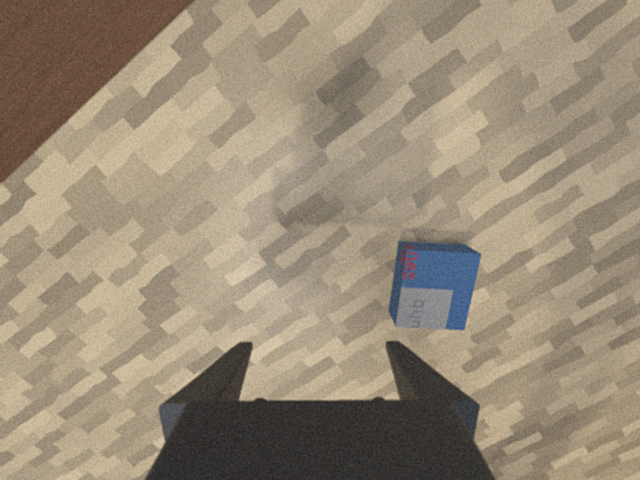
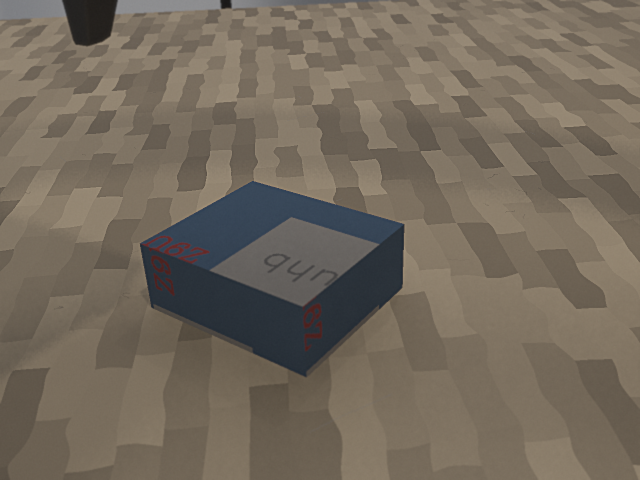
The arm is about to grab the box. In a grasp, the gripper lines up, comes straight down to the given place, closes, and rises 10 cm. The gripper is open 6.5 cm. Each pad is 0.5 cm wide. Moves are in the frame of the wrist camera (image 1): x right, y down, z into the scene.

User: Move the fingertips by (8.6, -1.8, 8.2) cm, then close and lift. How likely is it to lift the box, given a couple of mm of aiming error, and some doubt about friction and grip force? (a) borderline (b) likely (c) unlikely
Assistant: b

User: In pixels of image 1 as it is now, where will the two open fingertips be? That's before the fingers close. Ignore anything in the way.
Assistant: (388, 283) and (472, 283)

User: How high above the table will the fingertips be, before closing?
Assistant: 0.9 cm

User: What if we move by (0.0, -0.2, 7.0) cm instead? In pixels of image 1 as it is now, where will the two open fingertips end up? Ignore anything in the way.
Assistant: (275, 308) and (363, 307)

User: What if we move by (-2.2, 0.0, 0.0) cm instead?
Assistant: (207, 345) and (340, 344)
